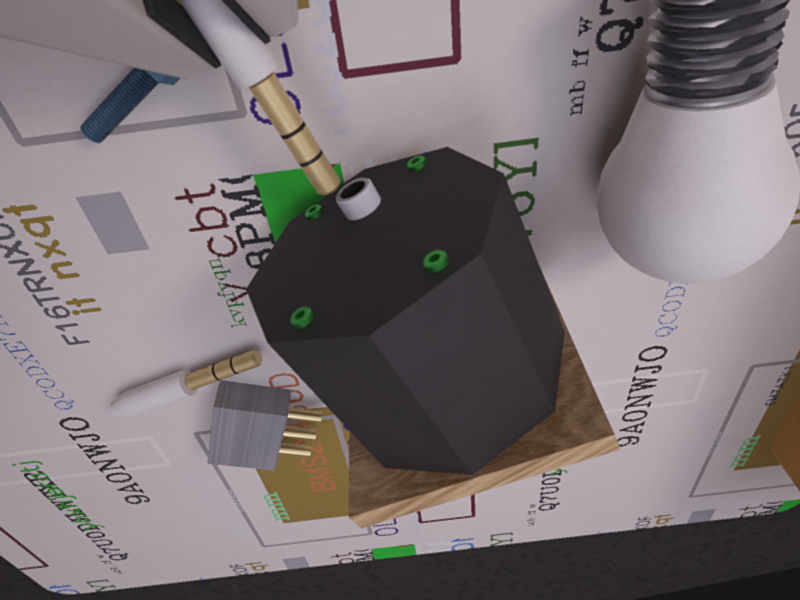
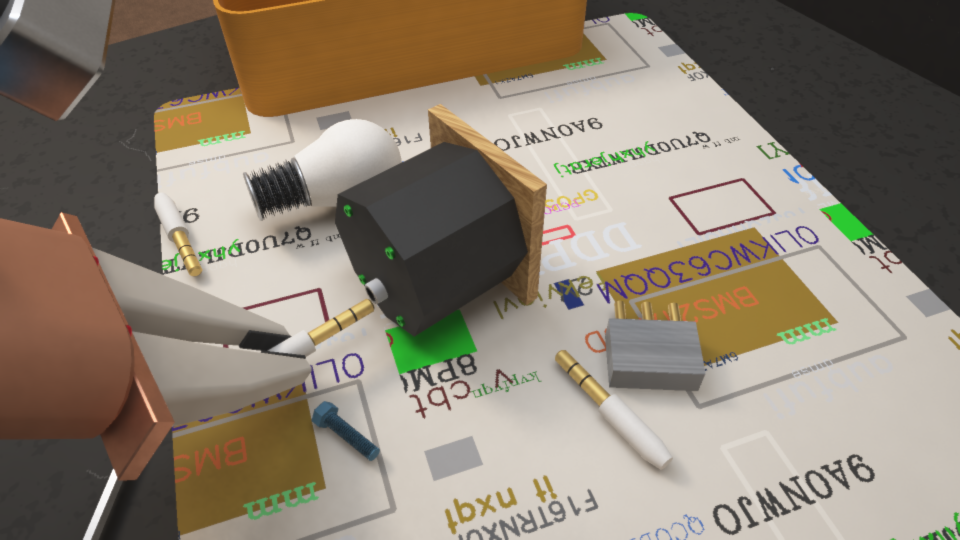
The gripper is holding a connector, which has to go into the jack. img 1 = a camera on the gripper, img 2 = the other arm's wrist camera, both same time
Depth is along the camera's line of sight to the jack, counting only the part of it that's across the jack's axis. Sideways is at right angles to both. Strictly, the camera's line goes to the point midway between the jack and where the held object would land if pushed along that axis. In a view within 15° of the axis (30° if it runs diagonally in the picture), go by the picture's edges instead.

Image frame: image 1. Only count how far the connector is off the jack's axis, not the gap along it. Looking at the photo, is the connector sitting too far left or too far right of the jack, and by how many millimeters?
Too far left, 4.5 mm
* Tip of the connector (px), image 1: [330, 189]
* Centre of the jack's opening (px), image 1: [352, 189]
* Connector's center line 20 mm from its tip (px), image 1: [285, 117]
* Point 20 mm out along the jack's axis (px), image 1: [309, 118]
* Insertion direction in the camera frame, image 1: [0.43, 0.67, 0.61]
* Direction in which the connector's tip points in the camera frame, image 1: [0.43, 0.67, 0.60]
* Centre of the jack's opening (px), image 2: [370, 294]
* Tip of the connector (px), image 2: [371, 304]
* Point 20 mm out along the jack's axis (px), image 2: [330, 317]
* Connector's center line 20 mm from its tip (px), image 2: [330, 328]
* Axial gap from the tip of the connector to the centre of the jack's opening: 2.6 mm
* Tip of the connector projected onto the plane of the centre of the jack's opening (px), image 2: [376, 301]
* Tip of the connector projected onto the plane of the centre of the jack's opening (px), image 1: [336, 197]

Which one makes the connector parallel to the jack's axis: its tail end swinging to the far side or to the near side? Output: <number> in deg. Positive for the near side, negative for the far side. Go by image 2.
0
